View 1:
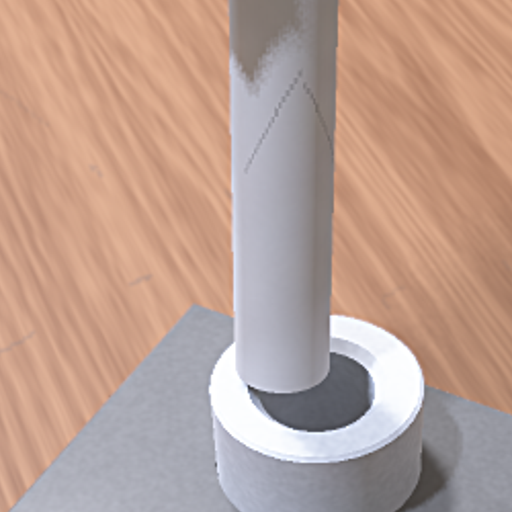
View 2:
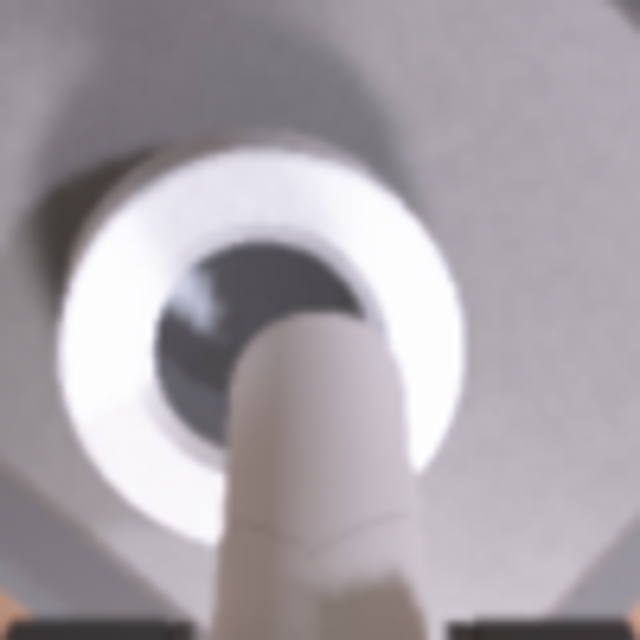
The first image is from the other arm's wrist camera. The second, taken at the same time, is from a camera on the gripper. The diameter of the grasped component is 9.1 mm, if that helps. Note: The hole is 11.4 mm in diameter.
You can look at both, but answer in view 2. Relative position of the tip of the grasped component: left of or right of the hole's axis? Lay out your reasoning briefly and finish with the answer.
Leading end at [320, 397], hole at [262, 353]
Gap along the axis ≈ 0.9 mm
Pushed straight in, it lands at [318, 393]
Its miss has a component of 56.5 px right
Scale that way ≈ 19.39 px/mm
Offset = 56.5 / 19.39 = 2.9 mm
Answer: right
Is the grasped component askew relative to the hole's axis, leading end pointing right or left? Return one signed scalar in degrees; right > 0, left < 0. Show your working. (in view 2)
Leading end at [320, 397]
20 mm back along its center line: [320, 545]
If it were straight, that would be at [351, 481]
The difference has a component of 31.3 px left
At about 22.18 px/mm, that's 31.3 / 22.18 = 1.4 mm
Its tail end leans asin(1.4 / 20) = 4° that way, so its leading end points right
Answer: 4
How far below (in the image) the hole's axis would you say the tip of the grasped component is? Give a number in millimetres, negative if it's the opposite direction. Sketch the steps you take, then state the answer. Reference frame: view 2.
Leading end at [320, 397], hole at [262, 353]
Gap along the axis ≈ 0.9 mm
Pushed straight in, it lands at [318, 393]
Its miss has a component of 41.6 px down in the image
Scale that way ≈ 19.14 px/mm
Offset = 41.6 / 19.14 = 2.2 mm
Answer: 2.2
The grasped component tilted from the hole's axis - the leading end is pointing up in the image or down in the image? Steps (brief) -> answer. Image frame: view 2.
Leading end at [320, 397]
20 mm back along its center line: [320, 545]
If it were straight, that would be at [351, 481]
The difference has a component of 64.0 px down in the image
At about 21.66 px/mm, that's 64.0 / 21.66 = 3.0 mm
Its tail end leans asin(3.0 / 20) = 9° that way, so its leading end points up in the image
Answer: up
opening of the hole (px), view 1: [317, 382]
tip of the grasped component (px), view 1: [282, 366]
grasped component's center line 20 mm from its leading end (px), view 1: [282, 179]
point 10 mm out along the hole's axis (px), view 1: [315, 303]
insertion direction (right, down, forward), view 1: [0.01, 0.69, 0.72]
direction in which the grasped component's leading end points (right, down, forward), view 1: [-0.02, 0.80, 0.60]
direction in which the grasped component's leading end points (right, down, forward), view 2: [0.00, -0.39, 0.92]
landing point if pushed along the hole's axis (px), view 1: [282, 372]
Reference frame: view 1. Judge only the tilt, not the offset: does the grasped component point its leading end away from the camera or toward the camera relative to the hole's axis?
toward
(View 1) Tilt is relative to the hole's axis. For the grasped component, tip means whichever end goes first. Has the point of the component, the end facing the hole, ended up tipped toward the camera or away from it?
Toward the camera
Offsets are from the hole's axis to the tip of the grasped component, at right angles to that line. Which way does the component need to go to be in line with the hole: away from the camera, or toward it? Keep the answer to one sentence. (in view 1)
It needs to go toward the camera.
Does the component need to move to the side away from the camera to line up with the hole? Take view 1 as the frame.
No
